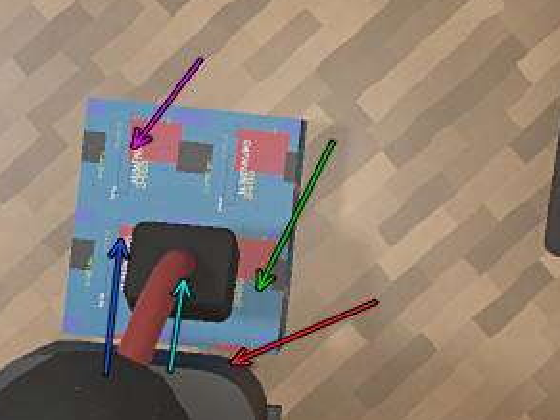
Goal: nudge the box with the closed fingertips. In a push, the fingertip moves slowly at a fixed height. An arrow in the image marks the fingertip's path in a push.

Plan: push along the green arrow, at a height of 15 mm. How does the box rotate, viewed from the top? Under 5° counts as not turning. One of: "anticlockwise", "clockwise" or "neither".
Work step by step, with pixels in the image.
The push goes from (332, 142) to (259, 288).
In the image, it goes mostly down.
The center of mass is at (188, 223).
The push's line passes right of the center of mass.
Pushing down, right of the center of mass, turns it clockwise.
Answer: clockwise
